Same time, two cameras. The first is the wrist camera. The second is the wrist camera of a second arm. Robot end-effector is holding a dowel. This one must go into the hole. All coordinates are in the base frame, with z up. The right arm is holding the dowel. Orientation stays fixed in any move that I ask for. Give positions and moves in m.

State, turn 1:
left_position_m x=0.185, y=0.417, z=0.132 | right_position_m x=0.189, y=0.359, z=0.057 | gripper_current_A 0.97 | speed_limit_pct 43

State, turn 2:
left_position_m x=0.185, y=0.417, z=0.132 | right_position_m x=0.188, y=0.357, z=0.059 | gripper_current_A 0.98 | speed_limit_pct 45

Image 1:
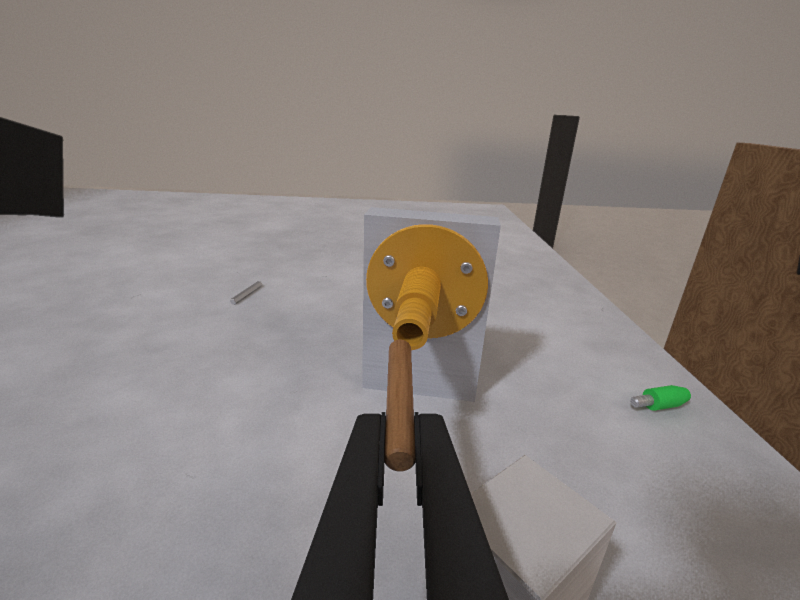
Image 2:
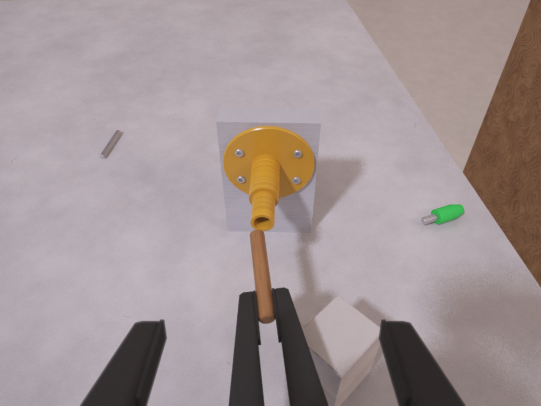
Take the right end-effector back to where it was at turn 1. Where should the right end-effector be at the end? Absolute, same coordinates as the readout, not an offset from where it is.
x=0.189, y=0.359, z=0.057
